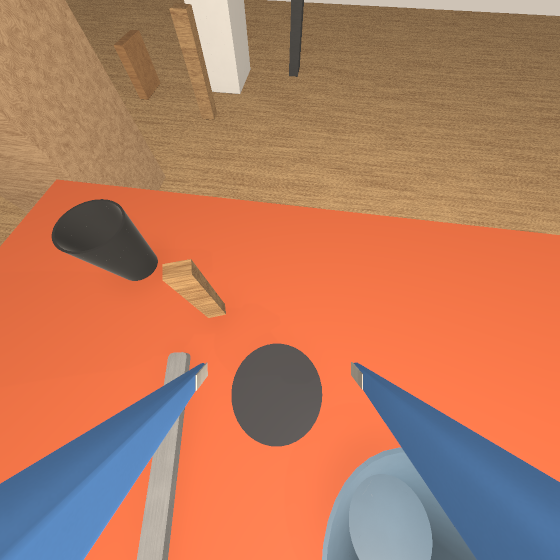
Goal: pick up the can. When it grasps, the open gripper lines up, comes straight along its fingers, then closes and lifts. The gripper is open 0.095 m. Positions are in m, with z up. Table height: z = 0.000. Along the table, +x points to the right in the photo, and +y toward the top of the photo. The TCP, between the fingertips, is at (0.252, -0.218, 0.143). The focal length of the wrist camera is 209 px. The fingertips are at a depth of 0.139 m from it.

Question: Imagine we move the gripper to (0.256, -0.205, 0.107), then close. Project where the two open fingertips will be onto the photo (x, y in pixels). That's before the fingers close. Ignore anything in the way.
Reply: (227, 354) and (340, 354)

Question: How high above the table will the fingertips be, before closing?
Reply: 0.107 m

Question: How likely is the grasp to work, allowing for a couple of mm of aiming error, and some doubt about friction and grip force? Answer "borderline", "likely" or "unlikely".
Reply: borderline
